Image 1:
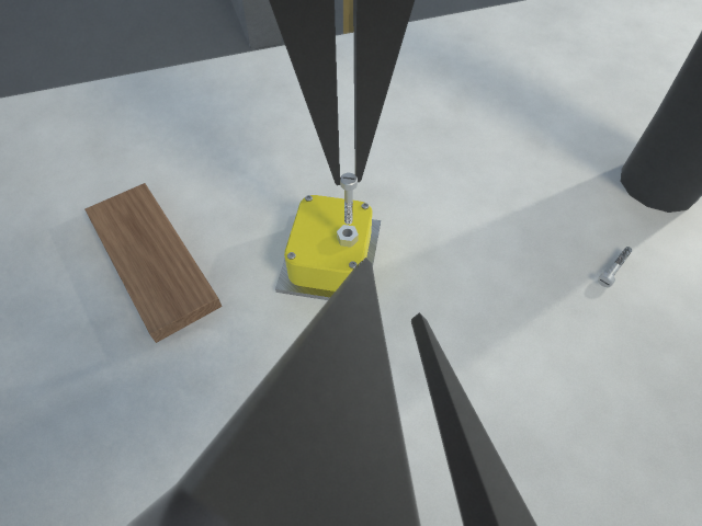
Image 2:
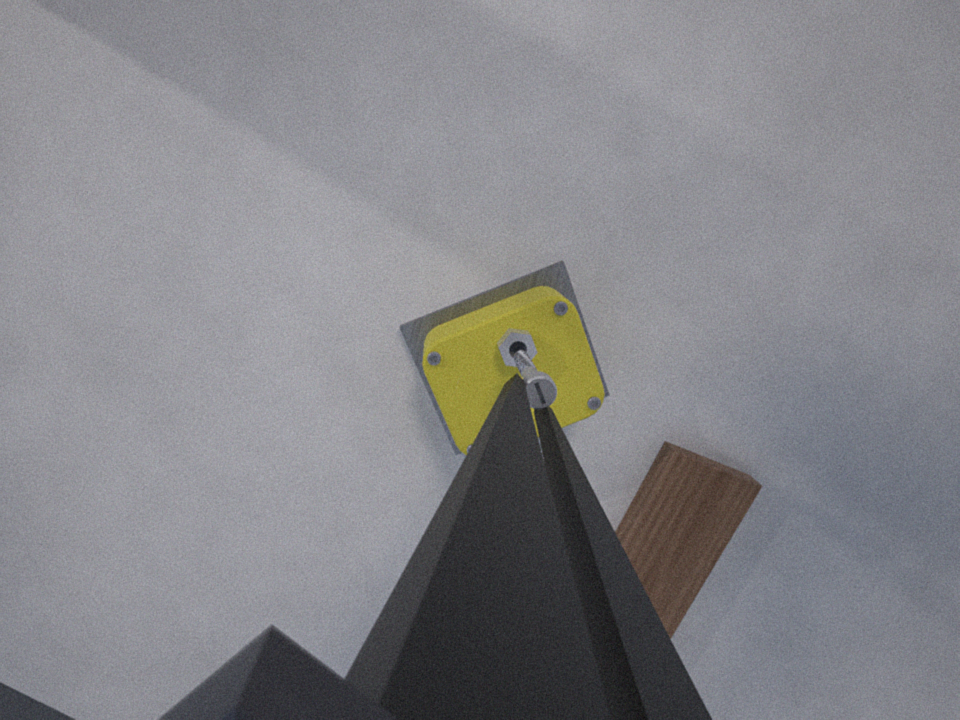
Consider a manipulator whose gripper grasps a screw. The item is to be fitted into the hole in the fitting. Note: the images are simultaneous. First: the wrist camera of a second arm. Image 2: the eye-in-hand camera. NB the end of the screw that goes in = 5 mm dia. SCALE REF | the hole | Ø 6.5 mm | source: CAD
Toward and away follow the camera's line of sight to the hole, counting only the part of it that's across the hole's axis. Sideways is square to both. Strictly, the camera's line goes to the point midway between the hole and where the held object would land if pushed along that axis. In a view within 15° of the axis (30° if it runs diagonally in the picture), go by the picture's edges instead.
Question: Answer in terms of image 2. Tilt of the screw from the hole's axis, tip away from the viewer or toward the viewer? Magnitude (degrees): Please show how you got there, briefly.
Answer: If it were straight, the screw would be seen about 17° from end-on
It's seen about 17° from end-on
Its rear end leans 17 - 17 = 0°
Answer: 0 deg
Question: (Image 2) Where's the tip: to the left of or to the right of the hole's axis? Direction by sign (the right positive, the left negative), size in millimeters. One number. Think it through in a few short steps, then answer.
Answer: Tip at [520, 357], hole at [518, 350]
Gap along the axis ≈ 10.8 mm
Pushed straight in, it lands at [516, 349]
Its miss has a component of 0.8 px to the left
Scale that way ≈ 2.88 px/mm
Offset = 0.8 / 2.88 = 0.3 mm
Answer: -0.3
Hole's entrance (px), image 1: [347, 232]
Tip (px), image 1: [348, 221]
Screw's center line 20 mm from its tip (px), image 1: [348, 199]
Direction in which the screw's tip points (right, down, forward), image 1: [-0.01, 0.57, 0.82]
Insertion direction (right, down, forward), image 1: [-0.01, 0.57, 0.82]
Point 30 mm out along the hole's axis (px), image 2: [531, 375]
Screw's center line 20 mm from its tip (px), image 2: [530, 375]
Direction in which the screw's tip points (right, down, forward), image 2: [-0.07, -0.27, 0.96]
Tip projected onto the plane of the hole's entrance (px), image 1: [348, 232]
